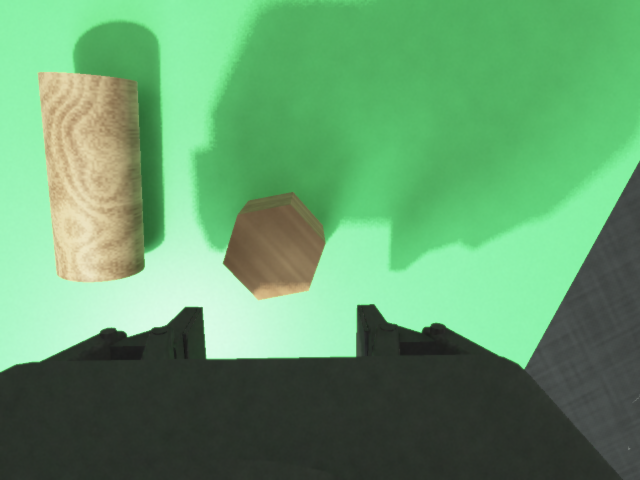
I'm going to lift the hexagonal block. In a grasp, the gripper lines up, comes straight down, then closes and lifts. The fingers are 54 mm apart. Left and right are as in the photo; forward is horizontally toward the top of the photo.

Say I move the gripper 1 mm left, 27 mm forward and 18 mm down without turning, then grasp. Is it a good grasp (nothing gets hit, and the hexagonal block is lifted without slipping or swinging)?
Yes.

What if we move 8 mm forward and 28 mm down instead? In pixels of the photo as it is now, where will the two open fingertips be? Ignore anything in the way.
[218, 286] and [349, 284]

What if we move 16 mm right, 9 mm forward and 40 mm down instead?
[259, 274] and [382, 273]

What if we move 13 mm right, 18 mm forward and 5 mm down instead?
[240, 280] and [390, 279]
